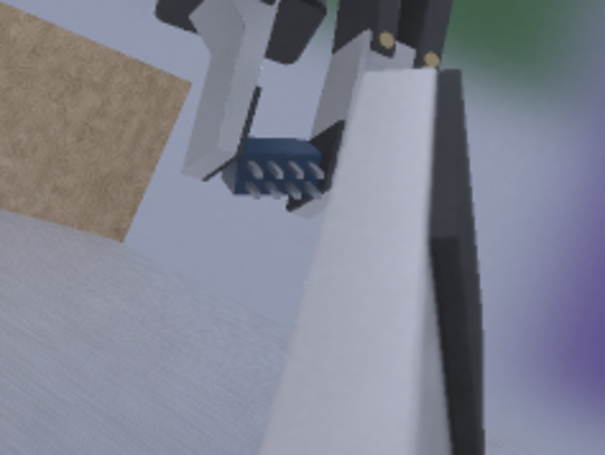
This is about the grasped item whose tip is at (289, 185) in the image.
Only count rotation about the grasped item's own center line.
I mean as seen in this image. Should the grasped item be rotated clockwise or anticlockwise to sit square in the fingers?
Clockwise
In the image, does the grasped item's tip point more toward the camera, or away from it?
Toward
